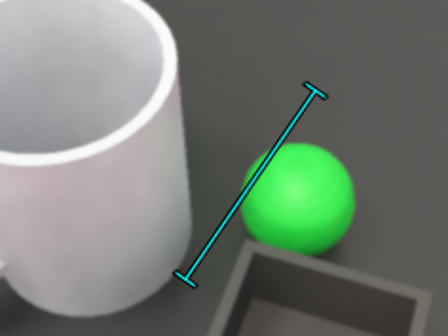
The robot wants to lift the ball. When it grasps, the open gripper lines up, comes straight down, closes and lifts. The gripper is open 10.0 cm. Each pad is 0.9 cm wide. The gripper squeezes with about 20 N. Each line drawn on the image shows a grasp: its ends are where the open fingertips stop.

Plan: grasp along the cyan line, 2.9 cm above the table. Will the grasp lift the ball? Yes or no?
No
